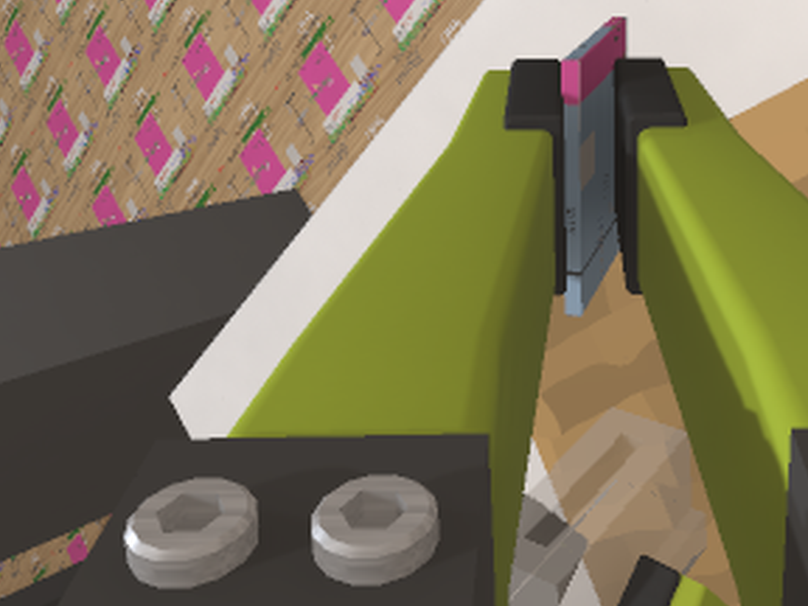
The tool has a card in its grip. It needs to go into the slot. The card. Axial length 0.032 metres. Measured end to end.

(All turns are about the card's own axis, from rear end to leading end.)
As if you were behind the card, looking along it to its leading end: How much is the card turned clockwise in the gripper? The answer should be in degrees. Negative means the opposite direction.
+17
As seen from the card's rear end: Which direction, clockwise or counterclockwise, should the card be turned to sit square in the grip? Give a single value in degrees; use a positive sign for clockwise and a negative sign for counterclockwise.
-17
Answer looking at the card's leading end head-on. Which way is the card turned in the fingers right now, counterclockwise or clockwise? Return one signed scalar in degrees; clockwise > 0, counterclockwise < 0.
-17
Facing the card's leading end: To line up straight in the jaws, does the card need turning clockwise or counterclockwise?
clockwise
